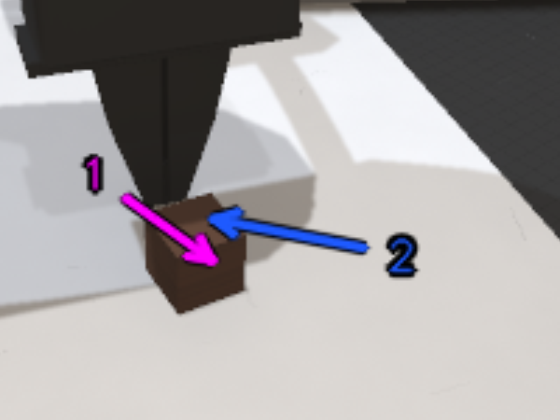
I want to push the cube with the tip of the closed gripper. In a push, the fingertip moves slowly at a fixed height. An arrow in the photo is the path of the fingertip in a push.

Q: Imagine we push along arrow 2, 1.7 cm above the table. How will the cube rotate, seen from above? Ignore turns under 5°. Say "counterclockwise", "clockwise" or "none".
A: counterclockwise
